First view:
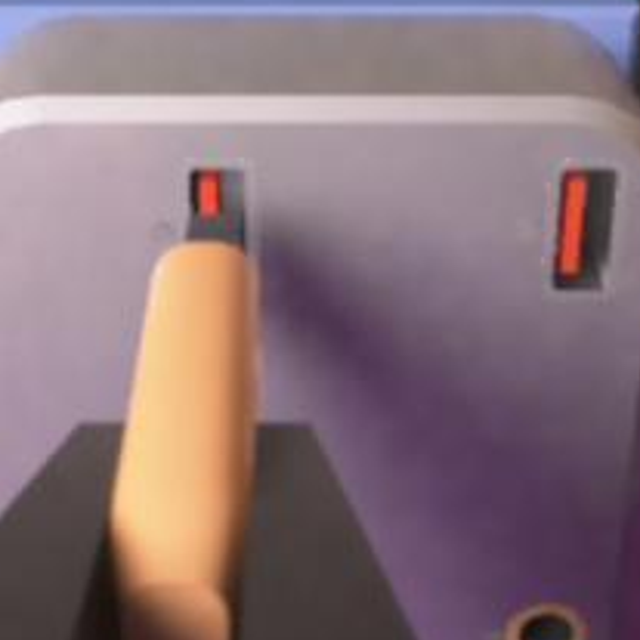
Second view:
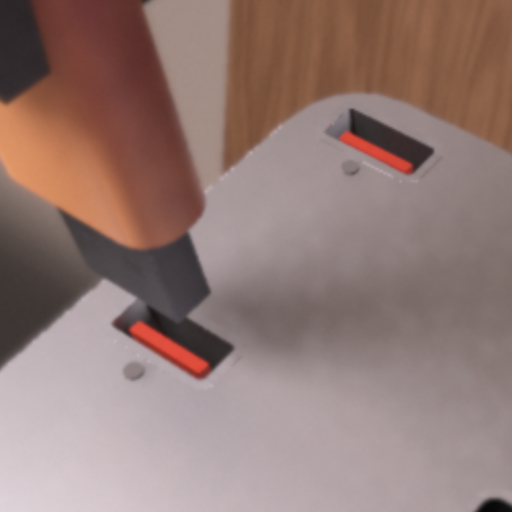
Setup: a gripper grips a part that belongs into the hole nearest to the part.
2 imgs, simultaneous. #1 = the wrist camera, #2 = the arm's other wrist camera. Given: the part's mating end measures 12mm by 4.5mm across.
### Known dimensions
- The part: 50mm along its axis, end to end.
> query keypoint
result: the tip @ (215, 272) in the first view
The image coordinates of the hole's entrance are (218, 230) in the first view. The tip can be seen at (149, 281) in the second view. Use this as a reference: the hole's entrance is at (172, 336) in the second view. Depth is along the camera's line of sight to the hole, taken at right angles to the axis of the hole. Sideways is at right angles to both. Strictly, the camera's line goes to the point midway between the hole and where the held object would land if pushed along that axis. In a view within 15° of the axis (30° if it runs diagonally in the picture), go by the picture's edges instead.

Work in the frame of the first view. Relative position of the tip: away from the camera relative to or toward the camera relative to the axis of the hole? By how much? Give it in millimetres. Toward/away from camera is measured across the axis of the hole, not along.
Toward, 0.1 mm
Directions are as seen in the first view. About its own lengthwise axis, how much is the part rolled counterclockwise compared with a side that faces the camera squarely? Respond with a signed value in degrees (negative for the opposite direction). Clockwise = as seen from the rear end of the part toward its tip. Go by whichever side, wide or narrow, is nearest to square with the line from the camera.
6
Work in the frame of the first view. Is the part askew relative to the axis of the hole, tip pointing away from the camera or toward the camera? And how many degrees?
0°
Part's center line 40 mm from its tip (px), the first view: (186, 566)
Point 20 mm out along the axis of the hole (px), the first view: (207, 341)
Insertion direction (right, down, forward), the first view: [0.00, -0.44, 0.90]
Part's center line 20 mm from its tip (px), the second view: (73, 109)
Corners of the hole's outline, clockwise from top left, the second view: (108, 324), (145, 291), (237, 347), (201, 382)
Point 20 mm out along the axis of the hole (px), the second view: (107, 189)
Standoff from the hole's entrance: 8.2 mm
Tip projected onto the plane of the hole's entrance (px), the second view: (173, 335)
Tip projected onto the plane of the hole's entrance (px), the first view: (219, 230)
